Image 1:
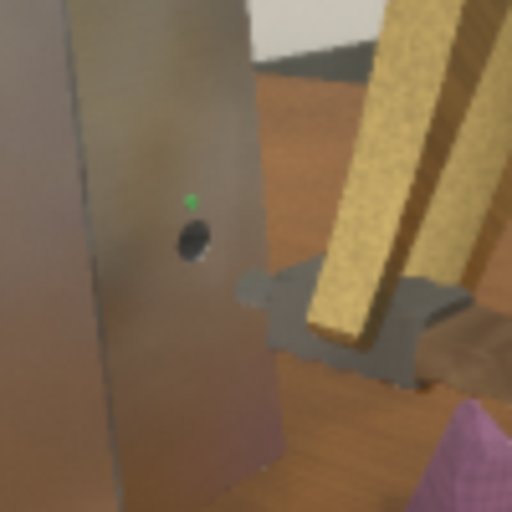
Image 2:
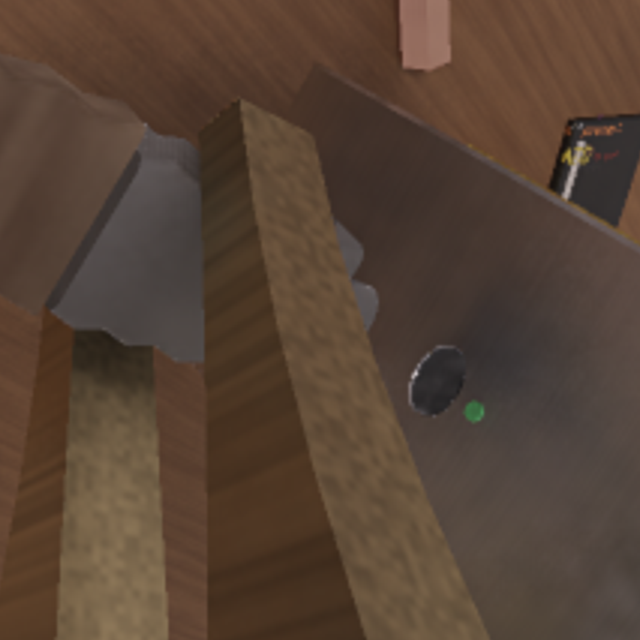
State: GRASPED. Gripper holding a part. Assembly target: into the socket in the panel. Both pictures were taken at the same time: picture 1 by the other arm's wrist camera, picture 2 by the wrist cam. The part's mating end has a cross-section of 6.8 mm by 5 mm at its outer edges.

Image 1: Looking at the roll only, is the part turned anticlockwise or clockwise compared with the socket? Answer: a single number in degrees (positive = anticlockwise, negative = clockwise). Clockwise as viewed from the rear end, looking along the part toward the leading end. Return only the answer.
-4
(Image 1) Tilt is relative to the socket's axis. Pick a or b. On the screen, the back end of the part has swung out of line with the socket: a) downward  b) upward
a
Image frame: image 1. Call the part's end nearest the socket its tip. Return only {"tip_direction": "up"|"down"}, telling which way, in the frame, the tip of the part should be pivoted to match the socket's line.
{"tip_direction": "down"}
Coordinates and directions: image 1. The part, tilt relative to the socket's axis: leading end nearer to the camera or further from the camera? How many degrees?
nearer, 3°
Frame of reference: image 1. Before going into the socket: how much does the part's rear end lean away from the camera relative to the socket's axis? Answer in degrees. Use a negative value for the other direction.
3
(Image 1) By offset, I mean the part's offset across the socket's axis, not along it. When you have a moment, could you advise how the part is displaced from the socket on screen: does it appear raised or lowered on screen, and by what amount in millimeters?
Lowered, 5.6 mm
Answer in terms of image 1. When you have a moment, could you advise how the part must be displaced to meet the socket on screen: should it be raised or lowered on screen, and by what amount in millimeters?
Raised, 5.6 mm
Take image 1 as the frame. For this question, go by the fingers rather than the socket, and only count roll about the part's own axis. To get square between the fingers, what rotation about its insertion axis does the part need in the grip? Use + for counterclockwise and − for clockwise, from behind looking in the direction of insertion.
-31°
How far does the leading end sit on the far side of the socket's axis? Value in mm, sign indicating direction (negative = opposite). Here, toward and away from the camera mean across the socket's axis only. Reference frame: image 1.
-0.4
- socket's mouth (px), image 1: (194, 241)
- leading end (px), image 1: (248, 286)
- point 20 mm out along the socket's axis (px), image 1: (308, 253)
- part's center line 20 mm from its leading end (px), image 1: (368, 319)
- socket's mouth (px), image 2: (437, 380)
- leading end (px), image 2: (356, 317)
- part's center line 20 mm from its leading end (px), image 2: (197, 256)
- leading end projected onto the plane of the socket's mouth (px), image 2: (417, 337)
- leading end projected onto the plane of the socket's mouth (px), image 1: (188, 278)
